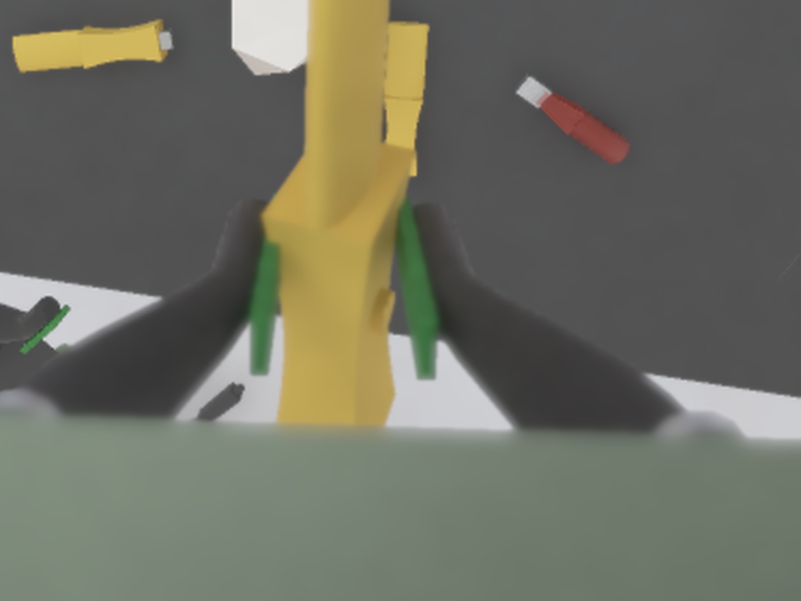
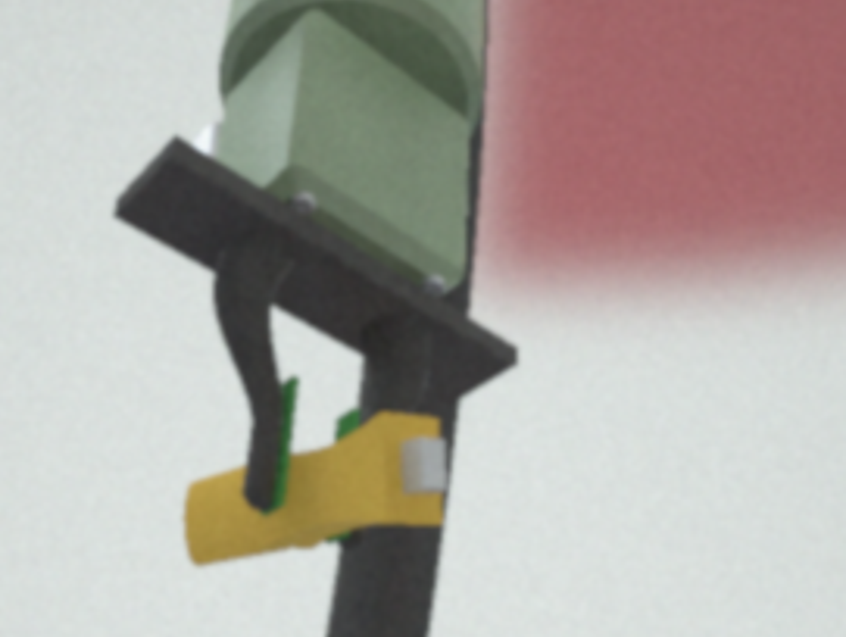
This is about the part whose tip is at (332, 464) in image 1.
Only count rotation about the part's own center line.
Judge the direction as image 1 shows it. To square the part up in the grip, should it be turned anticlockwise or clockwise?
anticlockwise
